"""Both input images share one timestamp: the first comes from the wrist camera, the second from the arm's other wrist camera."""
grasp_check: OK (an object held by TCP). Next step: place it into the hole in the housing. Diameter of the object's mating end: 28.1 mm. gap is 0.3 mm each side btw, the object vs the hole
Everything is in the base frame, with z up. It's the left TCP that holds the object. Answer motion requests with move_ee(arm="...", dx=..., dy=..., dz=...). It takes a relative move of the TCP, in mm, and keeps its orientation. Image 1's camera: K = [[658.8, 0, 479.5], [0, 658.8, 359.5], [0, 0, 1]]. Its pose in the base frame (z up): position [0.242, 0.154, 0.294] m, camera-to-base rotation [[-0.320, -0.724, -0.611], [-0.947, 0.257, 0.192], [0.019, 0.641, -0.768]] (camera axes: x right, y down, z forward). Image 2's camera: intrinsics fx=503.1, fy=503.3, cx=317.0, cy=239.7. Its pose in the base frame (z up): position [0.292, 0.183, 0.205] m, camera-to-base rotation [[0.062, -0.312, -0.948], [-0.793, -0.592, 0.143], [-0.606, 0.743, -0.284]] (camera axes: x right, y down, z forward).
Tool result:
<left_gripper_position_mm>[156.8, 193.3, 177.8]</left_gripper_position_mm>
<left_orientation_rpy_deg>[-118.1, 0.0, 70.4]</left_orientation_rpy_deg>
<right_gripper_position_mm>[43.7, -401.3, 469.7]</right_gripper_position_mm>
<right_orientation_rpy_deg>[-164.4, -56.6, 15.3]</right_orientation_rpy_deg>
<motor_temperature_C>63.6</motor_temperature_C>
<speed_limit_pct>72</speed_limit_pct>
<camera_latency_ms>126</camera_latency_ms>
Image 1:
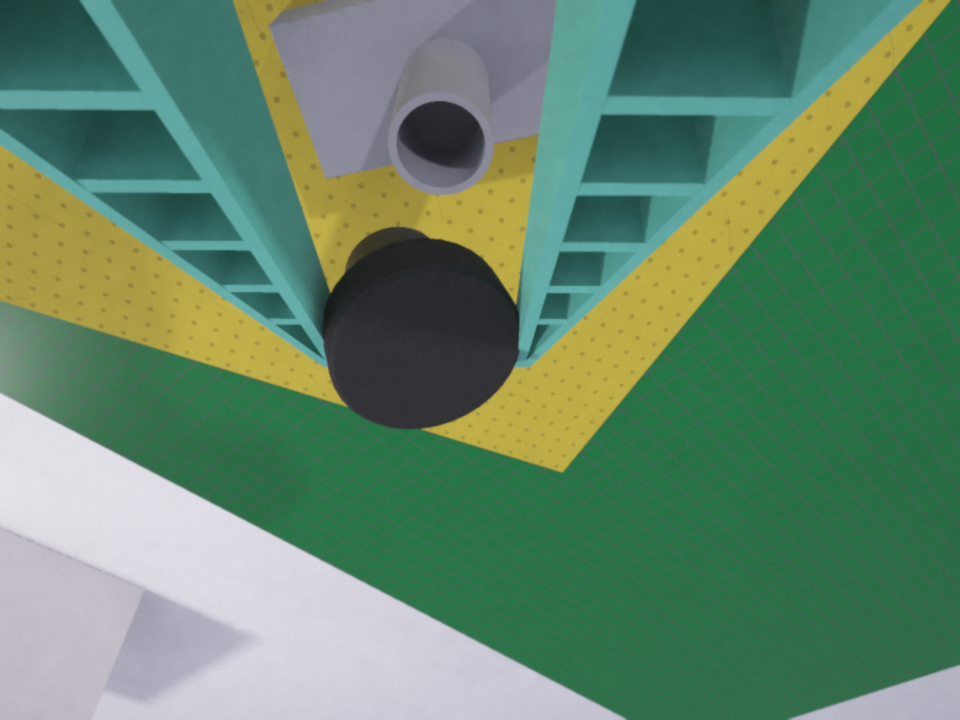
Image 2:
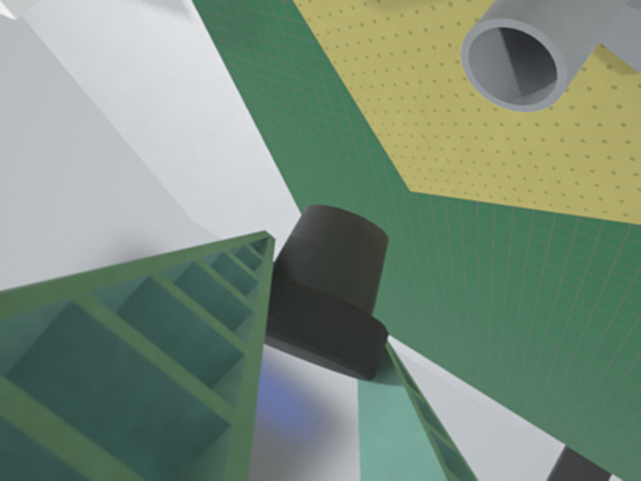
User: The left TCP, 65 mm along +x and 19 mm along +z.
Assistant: move_ee(arm="left", dx=65.0, dy=0.0, dz=19.0)
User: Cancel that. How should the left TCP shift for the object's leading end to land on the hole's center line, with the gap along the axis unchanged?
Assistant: move_ee(arm="left", dx=-1.6, dy=-8.9, dz=0.0)
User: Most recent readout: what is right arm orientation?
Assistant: [-164.4, -56.6, 15.3]
